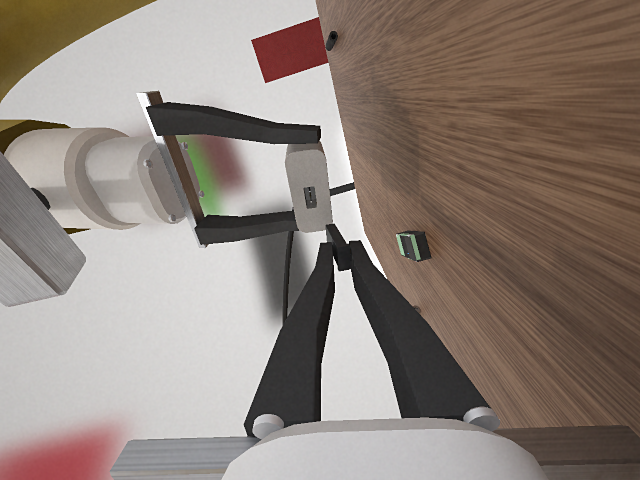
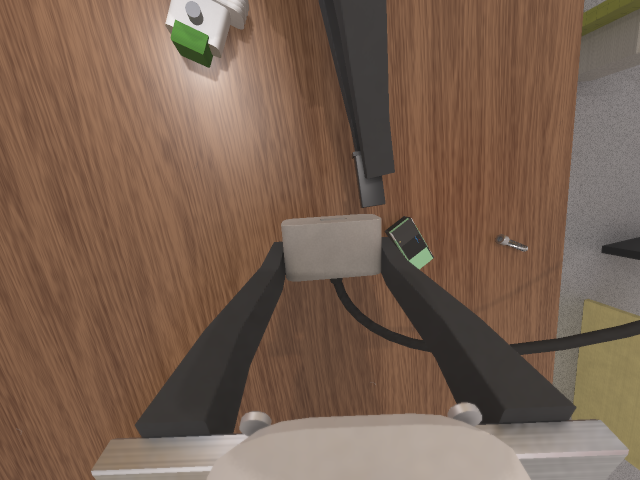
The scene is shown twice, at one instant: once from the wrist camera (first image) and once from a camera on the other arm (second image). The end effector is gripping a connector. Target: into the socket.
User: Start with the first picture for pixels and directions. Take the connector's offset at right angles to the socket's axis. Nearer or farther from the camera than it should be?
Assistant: farther
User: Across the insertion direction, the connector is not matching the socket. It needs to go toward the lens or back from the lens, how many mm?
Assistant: Toward the lens, 21.7 mm.
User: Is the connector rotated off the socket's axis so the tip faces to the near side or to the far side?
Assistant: far side
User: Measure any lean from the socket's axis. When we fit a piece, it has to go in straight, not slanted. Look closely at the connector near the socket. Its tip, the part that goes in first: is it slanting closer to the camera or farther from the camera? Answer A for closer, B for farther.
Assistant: B
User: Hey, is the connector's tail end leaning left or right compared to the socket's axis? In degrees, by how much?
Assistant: right, 8 deg
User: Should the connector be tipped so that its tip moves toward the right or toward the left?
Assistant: Its tip should move toward the right.
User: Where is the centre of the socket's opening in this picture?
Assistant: (310, 197)
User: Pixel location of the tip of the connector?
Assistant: (330, 233)
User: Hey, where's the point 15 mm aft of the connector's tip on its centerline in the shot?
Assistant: (337, 246)
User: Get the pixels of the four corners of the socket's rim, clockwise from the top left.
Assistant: (303, 187), (314, 186), (317, 207), (306, 208)
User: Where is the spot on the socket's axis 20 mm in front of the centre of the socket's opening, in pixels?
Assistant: (312, 215)
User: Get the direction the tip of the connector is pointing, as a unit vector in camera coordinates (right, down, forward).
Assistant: [-0.19, -0.46, 0.87]
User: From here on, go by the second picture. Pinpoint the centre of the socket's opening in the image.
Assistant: (333, 219)
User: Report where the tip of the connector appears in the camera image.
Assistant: (372, 206)
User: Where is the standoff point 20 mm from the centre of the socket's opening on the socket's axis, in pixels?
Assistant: (331, 175)
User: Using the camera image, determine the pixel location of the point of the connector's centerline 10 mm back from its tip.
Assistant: (370, 186)
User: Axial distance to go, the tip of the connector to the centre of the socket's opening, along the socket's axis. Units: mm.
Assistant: 3.8 mm
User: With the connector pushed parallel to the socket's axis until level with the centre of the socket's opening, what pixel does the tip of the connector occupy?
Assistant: (373, 213)
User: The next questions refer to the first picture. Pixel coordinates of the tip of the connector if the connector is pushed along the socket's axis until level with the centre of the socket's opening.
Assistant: (330, 229)
